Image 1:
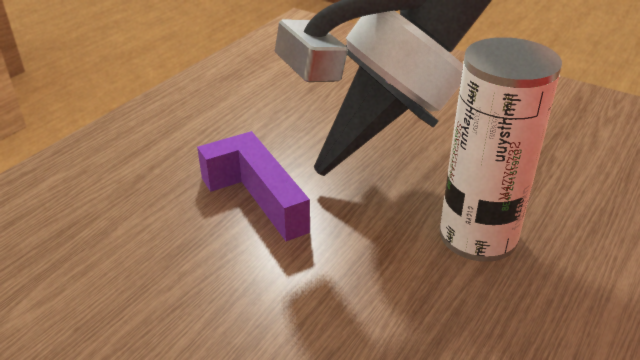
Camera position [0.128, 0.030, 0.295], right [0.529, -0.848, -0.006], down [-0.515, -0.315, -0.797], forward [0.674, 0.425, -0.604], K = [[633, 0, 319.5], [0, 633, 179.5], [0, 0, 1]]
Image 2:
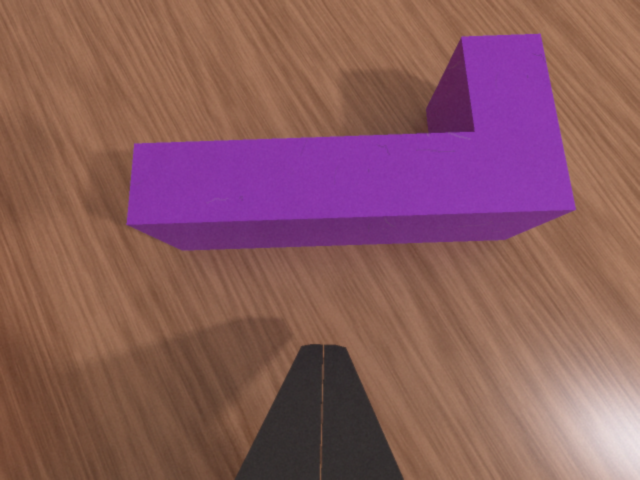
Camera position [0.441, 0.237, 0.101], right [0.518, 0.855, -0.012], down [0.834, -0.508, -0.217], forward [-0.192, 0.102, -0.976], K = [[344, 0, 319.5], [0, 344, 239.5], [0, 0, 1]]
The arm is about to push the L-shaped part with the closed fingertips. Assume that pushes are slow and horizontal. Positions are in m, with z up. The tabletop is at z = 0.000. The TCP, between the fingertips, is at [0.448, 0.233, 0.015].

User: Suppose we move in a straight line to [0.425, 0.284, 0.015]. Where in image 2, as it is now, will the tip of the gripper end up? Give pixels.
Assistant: [441, 169]

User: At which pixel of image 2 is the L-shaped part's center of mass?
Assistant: [374, 180]

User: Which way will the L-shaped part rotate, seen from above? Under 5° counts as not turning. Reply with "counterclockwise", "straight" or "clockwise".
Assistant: counterclockwise

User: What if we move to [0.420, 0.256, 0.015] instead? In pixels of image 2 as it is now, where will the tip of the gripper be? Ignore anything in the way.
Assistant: [343, 205]
